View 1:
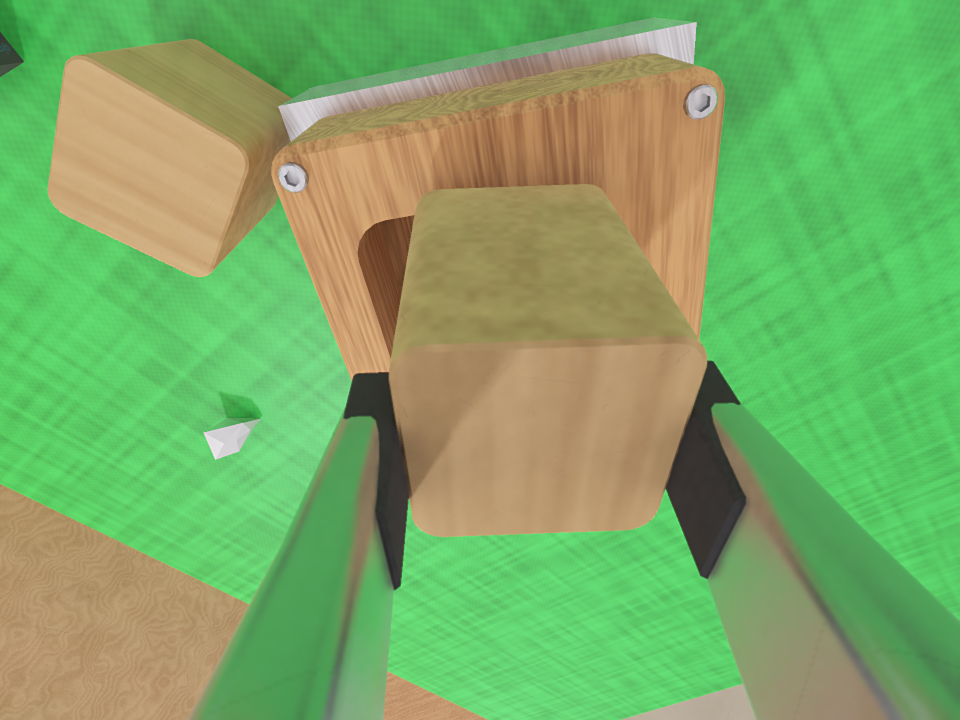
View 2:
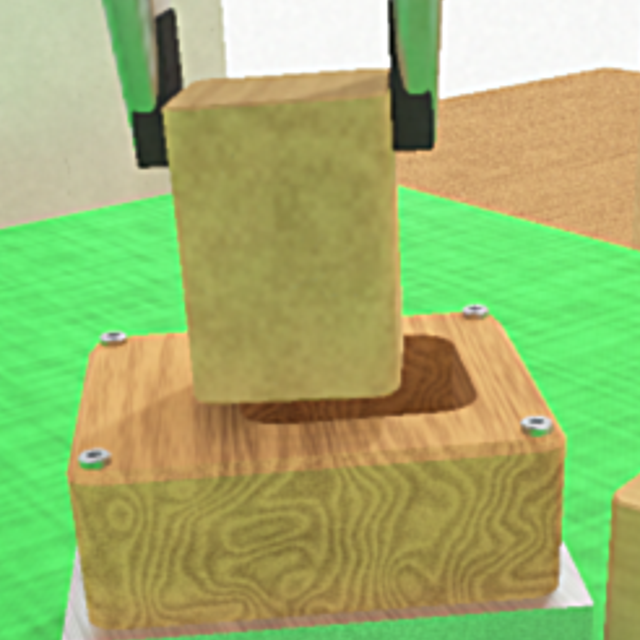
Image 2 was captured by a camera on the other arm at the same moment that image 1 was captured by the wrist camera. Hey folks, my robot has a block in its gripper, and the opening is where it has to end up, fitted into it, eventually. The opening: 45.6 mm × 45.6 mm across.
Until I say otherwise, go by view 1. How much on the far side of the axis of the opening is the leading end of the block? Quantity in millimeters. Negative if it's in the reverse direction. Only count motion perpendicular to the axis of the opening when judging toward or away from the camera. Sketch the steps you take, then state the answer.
View 1: leading end at (509, 273), opening at (470, 303)
View 2: leading end at (303, 370), opening at (351, 376)
Let g be the gap along the axis, d the offset away from view 1's camera, and s the offset to the right in view 1
s ≈ 9.1 mm
In view 1 it looks -6.3 mm out along the axis: 0.49 g + 0.87 d - 0.07 s = -6.3
In view 2 it looks 1.5 mm out along the axis: 0.94 g + 0.34 d + 0.01 s = 1.5
Solving: g = 4.8 mm, d = -9.2 mm
So: -9.2
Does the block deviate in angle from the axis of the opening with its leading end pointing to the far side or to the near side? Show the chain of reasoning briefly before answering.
If it were straight, the block would be seen about 26° from end-on
It's seen about 29° from end-on
Its rear end leans 29 - 26 = 3° to the far side, so its leading end points to the near side
So: near side
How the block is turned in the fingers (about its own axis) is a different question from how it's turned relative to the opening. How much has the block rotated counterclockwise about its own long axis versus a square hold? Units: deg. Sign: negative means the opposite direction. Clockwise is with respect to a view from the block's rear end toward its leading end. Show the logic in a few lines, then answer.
Across its leading end, its midline runs from (424, 276) to (594, 270)
Square in the fingers, that would run from (424, 276) to (594, 270)
So it's rolled about 0°
So: 0
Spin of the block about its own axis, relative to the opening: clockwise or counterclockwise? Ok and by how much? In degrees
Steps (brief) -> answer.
Across its leading end, its midline runs from (424, 276) to (594, 270)
Matched to the opening, that would run from (426, 287) to (595, 259)
So it's rolled about 8° clockwise
So: 8° clockwise
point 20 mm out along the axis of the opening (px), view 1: (470, 351)
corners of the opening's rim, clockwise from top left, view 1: (347, 226), (561, 189), (573, 366), (401, 390)
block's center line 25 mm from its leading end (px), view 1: (521, 342)
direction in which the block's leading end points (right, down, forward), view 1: [-0.02, -0.62, 0.78]
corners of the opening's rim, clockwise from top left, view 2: (235, 347), (448, 331), (485, 409), (240, 427)
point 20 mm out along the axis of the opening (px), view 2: (348, 276)
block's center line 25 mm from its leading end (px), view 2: (293, 238)
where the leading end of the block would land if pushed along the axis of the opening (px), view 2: (304, 395)
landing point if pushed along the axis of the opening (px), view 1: (508, 263)
